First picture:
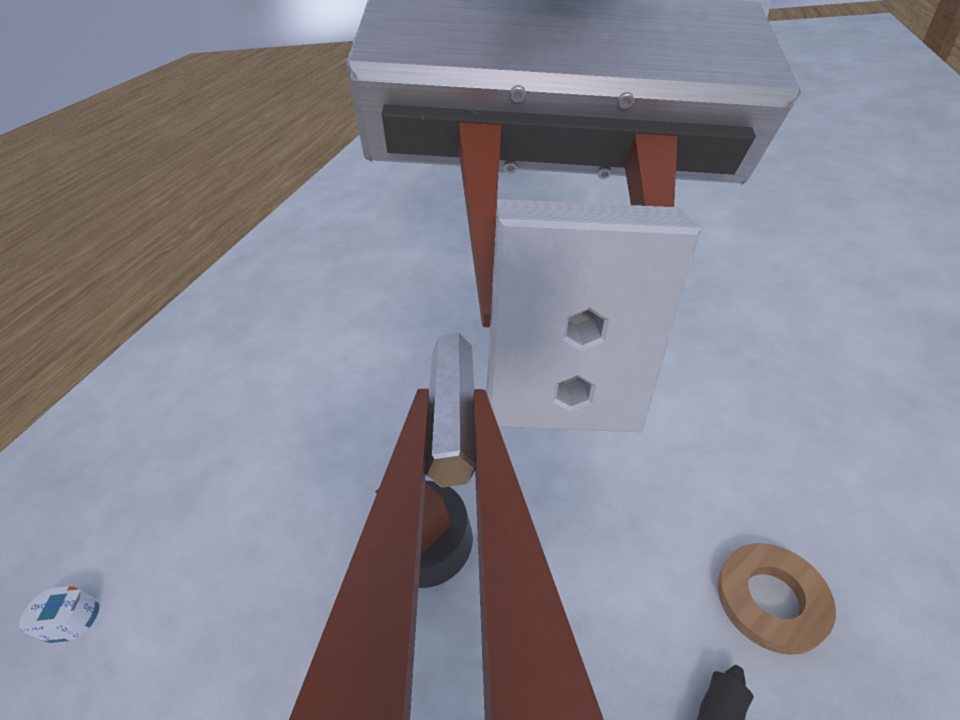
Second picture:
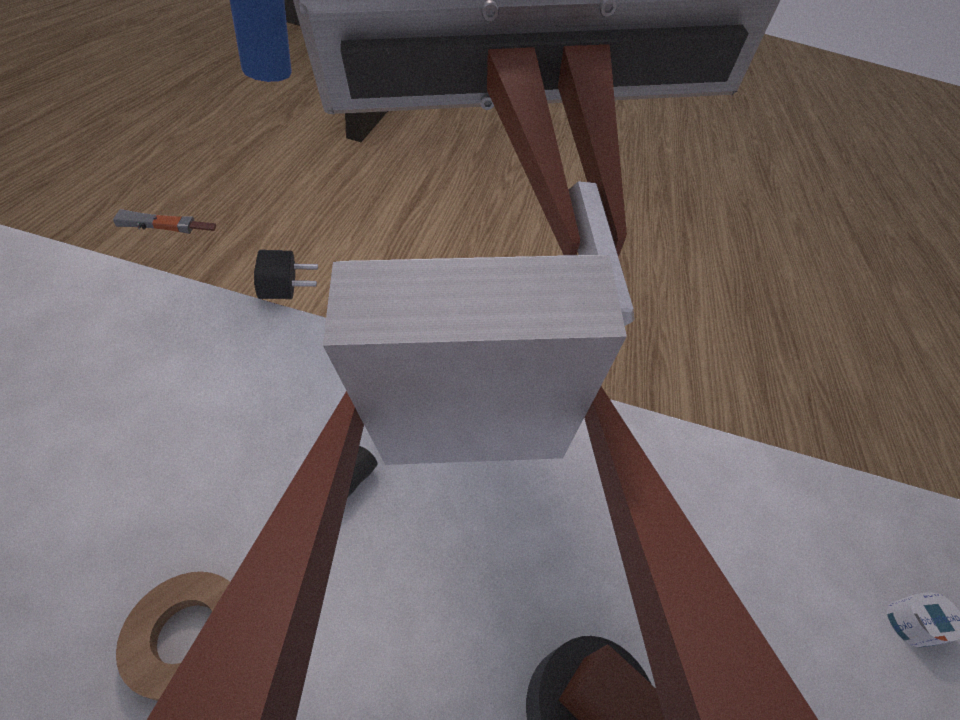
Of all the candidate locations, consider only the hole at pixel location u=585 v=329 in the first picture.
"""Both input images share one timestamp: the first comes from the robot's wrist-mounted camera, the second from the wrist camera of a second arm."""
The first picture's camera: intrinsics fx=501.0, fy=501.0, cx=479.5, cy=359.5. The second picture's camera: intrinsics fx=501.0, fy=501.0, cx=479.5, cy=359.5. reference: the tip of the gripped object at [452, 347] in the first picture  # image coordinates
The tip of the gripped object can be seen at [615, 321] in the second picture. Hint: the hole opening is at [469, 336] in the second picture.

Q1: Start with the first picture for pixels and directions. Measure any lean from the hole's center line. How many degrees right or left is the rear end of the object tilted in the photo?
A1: 3° right.
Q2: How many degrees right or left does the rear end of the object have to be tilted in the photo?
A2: 3° left.
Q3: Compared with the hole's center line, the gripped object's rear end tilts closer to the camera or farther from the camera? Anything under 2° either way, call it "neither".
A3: neither
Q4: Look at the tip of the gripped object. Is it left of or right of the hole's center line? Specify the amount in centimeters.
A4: 3.15 cm left
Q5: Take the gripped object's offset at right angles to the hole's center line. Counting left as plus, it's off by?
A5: 31.5 mm
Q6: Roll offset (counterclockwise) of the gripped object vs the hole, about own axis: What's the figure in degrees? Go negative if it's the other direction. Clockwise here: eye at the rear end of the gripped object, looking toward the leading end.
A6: -19
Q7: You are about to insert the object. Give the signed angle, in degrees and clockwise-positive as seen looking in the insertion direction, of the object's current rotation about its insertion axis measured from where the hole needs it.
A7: +19°
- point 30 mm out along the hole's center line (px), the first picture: [612, 409]
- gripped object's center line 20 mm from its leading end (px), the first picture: [451, 402]
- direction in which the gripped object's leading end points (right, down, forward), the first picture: [-0.04, -0.56, 0.83]
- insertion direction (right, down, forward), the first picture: [0.01, -0.55, 0.84]
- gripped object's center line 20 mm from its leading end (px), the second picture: [595, 249]
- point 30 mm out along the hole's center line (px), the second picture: [464, 224]
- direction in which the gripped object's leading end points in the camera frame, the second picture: [0.09, 0.87, -0.49]
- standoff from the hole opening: 0.49 cm
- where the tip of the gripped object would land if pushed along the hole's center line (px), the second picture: [619, 340]
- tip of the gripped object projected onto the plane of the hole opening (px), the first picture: [453, 337]
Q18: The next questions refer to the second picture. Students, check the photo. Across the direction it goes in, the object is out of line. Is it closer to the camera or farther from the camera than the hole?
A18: Farther
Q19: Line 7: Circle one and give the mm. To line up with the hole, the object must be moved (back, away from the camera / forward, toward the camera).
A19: Forward, toward the camera, 9.3 mm
